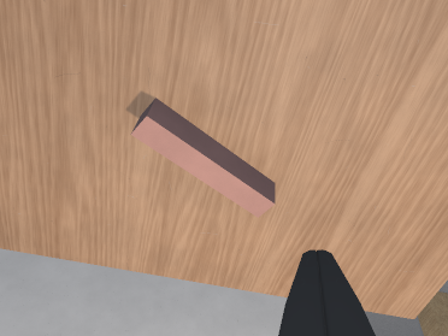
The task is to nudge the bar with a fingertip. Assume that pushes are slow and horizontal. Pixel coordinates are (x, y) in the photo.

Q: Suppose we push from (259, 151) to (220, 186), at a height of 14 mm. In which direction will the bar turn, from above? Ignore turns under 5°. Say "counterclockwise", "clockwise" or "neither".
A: clockwise
